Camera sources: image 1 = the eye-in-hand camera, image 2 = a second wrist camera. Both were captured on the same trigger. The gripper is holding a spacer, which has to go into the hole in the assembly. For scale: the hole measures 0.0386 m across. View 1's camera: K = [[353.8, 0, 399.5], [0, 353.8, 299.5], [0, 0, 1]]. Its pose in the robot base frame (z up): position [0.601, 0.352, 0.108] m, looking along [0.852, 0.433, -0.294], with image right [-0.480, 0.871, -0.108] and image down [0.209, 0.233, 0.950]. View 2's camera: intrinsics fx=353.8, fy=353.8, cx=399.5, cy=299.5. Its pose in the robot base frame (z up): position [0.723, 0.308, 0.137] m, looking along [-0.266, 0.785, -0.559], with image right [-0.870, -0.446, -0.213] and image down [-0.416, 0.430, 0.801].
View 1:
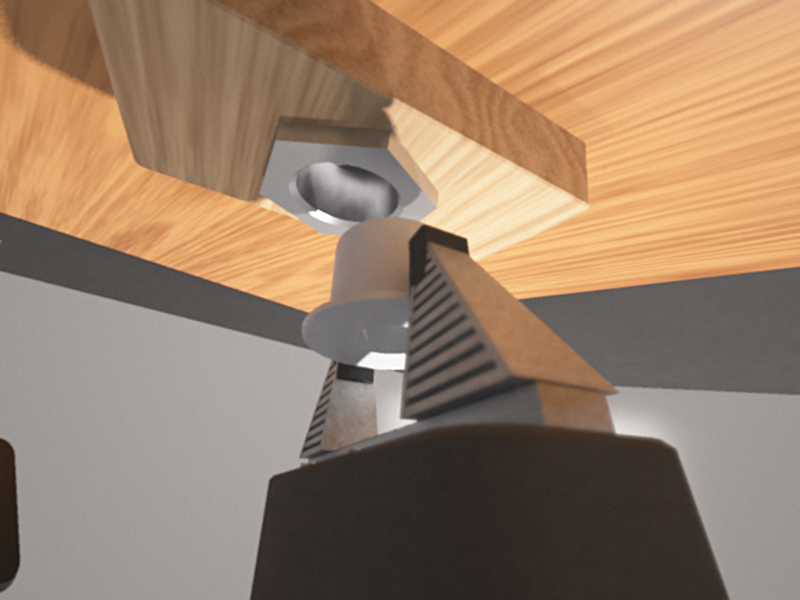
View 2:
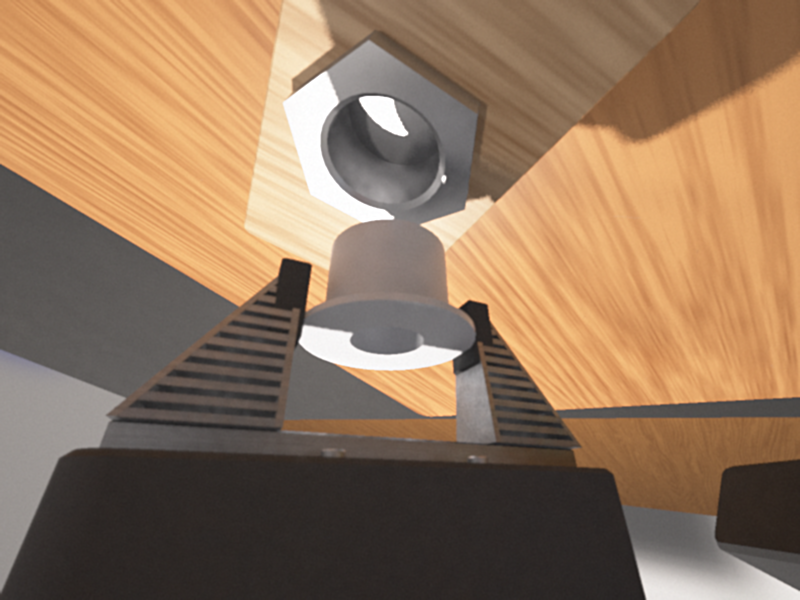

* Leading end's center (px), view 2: [388, 257]
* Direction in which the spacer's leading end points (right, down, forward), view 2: [0.00, -0.87, 0.49]
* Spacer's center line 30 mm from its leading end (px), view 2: [386, 339]
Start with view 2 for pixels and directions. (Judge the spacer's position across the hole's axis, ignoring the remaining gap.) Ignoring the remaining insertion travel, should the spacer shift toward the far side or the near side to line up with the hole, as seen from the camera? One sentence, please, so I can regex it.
It should shift toward the near side.
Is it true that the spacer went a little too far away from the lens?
Yes
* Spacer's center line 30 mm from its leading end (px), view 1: [391, 338]
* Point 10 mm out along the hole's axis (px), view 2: [373, 178]
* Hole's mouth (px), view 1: [347, 200]
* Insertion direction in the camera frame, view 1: [0.11, -0.95, 0.29]
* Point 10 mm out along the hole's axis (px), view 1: [343, 224]
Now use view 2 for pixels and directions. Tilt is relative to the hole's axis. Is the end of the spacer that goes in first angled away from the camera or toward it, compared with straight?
toward
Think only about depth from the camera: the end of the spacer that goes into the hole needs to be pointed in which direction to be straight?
Away from the camera
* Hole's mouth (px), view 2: [381, 160]
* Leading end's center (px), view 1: [392, 256]
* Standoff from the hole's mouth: 24.0 mm
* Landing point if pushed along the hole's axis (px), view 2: [403, 210]
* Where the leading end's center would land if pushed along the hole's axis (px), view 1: [400, 194]
